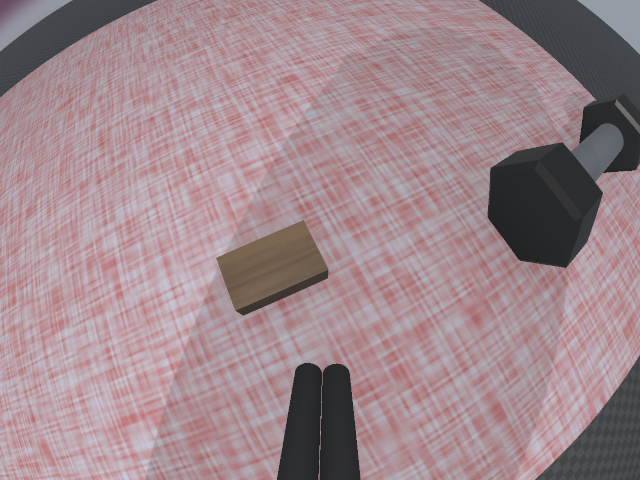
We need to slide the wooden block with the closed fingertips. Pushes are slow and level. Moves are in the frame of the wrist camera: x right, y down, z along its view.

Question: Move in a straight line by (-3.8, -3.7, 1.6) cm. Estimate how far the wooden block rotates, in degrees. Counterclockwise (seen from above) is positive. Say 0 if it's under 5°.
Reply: -43

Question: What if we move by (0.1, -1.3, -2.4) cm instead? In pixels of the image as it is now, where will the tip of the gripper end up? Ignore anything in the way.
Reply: (324, 370)

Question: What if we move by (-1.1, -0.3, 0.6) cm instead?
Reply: (296, 363)

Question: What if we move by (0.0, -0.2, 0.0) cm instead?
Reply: (322, 371)
